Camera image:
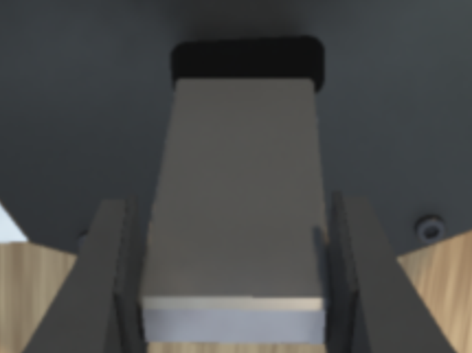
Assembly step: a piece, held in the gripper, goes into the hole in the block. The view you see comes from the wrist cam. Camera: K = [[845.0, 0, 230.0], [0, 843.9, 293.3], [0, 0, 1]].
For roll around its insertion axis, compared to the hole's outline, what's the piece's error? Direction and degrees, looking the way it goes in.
Clockwise 2.4°
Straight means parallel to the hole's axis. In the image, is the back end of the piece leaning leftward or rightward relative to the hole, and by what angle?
Leftward, 1.8°
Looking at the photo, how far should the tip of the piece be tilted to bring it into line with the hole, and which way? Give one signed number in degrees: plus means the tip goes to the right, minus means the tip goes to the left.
-1.8°
